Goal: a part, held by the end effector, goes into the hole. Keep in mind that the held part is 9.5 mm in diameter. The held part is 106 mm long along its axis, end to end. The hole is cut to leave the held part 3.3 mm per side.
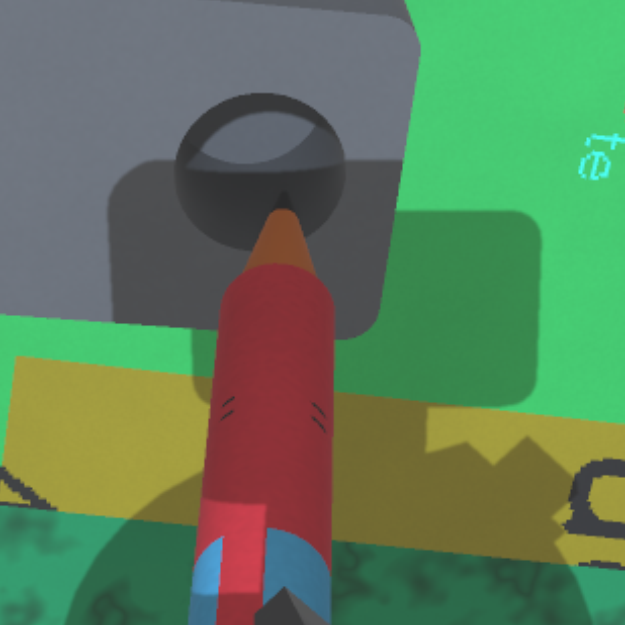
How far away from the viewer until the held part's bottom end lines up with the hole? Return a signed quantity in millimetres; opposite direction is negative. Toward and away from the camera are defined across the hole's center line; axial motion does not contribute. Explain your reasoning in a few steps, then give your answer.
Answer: Leading end at (284, 195), hole at (260, 173)
Gap along the axis ≈ 7.7 mm
Pushed straight in, it lands at (278, 161)
Its miss has a component of 8.7 px toward the viewer
Scale that way ≈ 9.8 px/mm
Offset = 8.7 / 9.8 = 0.9 mm
Final answer: 0.9
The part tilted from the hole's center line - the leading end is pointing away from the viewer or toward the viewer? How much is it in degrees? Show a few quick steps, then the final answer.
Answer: Leading end at (284, 195)
50 mm back along its center line: (265, 520)
If it were straight, that would be at (336, 486)
The difference has a component of 25.1 px away from the viewer
At about 11.91 px/mm, that's 25.1 / 11.91 = 2.1 mm
Its tail end leans asin(2.1 / 50) = 2° that way, so its leading end points toward the viewer
Final answer: 2° toward
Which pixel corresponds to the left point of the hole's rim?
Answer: (175, 188)
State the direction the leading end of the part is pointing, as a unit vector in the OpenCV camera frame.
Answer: [0.04, -0.53, 0.85]
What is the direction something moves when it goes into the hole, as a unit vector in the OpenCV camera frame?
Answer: [-0.06, -0.48, 0.88]
